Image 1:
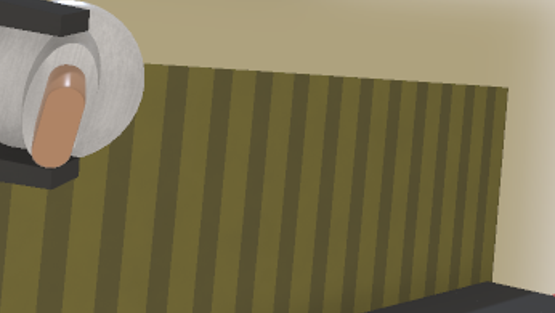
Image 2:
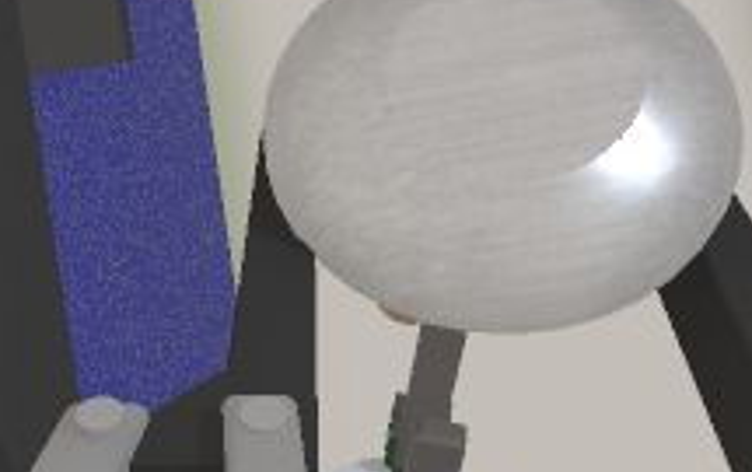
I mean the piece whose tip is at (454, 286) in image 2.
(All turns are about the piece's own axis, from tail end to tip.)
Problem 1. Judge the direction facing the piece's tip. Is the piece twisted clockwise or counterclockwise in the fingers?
Clockwise
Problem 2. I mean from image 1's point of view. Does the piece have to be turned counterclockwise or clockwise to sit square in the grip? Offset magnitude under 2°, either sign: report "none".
Counterclockwise
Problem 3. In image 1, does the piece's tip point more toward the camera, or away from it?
Toward
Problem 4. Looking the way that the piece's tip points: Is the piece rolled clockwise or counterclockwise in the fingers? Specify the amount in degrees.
Counterclockwise, 11°
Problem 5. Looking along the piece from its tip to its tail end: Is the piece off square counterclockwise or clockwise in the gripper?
Clockwise
